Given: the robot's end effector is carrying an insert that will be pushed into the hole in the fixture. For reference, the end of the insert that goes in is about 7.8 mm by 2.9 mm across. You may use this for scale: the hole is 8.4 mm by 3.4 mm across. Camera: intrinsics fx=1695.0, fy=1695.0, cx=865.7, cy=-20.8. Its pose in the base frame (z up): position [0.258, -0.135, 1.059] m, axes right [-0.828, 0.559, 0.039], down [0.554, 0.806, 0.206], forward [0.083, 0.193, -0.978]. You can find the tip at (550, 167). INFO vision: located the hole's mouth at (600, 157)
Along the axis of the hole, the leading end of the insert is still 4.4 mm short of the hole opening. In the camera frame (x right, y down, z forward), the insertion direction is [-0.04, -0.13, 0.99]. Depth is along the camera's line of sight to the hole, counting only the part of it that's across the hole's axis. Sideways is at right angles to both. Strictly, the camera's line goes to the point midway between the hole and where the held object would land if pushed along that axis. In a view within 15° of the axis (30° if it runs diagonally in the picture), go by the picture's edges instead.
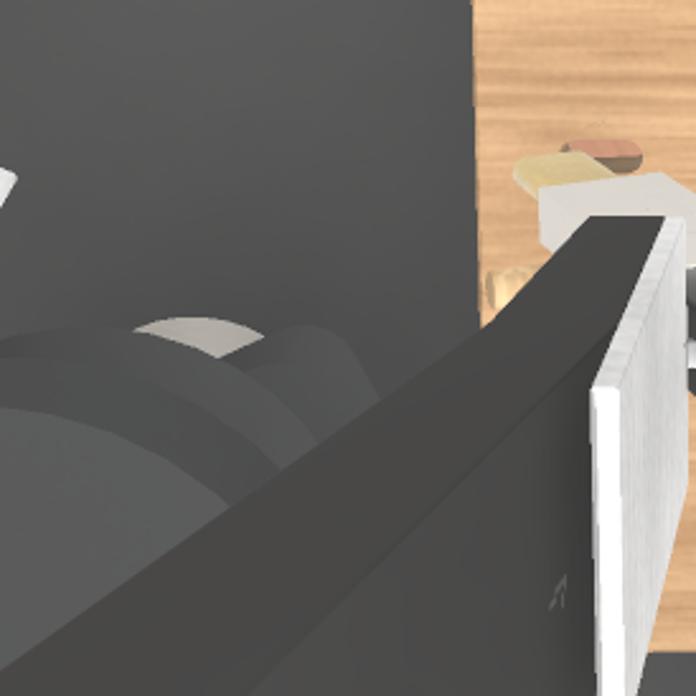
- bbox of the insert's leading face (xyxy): [511, 150, 589, 185]
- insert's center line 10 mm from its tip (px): (585, 193)
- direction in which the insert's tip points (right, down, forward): [-0.48, -0.14, 0.87]
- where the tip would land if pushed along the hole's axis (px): (557, 157)
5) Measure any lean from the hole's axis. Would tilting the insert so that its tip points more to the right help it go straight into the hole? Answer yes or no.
yes
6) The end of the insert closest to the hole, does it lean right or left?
It leans left.
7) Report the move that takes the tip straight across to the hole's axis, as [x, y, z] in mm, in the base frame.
[-3.5, 2.4, 0.0]
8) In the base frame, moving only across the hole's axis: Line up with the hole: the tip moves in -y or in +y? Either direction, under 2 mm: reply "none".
+y
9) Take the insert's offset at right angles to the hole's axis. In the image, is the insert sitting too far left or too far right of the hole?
Left
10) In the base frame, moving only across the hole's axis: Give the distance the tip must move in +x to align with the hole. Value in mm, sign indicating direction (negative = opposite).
-4
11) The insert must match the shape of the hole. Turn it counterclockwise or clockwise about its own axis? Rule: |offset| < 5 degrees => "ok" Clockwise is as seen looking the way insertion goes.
ok
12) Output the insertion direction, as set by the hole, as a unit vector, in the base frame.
[0.04, 0.06, -1.00]
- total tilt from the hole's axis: 26 degrees
